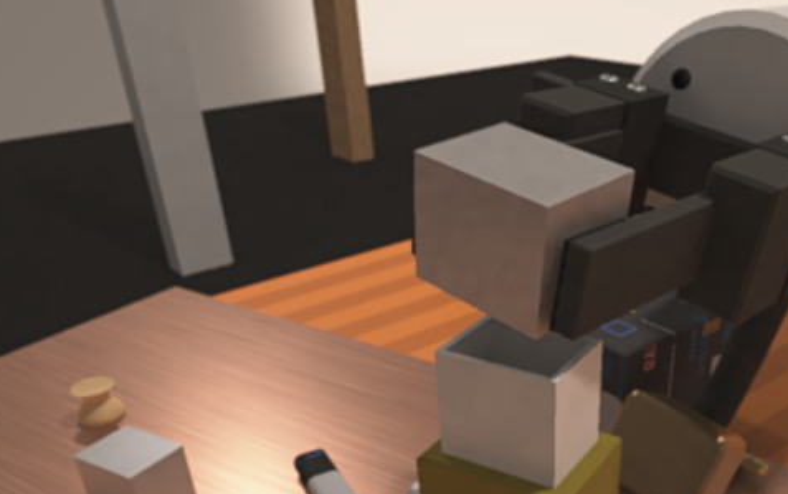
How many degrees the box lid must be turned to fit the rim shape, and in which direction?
11° counterclockwise

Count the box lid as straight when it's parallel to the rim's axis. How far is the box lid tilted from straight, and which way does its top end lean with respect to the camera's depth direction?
7 degrees, top end toward the camera

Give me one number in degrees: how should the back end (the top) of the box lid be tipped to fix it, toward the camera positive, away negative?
-7°

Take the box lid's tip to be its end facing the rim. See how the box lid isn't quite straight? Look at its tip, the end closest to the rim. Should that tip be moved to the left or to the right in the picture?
Right

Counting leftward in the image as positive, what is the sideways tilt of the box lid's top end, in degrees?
-5°

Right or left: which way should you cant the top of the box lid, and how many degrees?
Left, 5 degrees

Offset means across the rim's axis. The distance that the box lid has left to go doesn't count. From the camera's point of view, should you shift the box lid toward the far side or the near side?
The near side
